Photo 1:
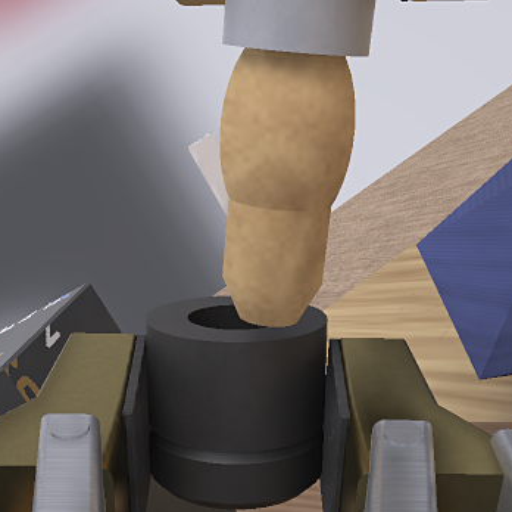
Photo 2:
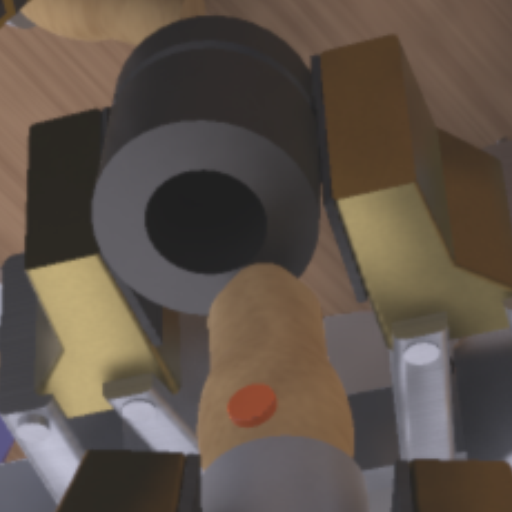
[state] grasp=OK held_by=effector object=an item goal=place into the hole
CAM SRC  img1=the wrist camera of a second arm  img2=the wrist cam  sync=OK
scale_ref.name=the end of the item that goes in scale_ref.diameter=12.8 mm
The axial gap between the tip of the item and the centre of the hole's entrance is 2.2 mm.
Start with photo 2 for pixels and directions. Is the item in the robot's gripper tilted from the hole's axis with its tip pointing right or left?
left
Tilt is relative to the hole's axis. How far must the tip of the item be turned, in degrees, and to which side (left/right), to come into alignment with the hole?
5.3 degrees, right
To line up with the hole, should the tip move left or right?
left
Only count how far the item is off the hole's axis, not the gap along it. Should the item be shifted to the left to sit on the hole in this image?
Yes
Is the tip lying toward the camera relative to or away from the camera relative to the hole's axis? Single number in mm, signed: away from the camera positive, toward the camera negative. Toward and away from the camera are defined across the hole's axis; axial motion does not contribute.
6.7
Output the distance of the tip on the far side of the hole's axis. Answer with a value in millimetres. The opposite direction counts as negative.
6.7
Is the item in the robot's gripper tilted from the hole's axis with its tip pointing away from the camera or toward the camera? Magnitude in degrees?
toward, 0.8 deg
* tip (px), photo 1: [268, 317]
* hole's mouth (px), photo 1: [236, 316]
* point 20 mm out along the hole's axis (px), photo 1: [236, 170]
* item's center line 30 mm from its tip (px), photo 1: [292, 75]
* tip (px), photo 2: [262, 290]
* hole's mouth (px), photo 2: [206, 223]
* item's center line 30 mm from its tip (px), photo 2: [279, 477]
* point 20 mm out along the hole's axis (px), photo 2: [193, 337]
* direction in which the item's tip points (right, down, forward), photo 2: [-0.07, -0.77, 0.63]
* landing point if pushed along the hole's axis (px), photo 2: [263, 279]
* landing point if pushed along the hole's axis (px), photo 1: [268, 333]
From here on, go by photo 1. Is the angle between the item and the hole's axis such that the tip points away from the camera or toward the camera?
away
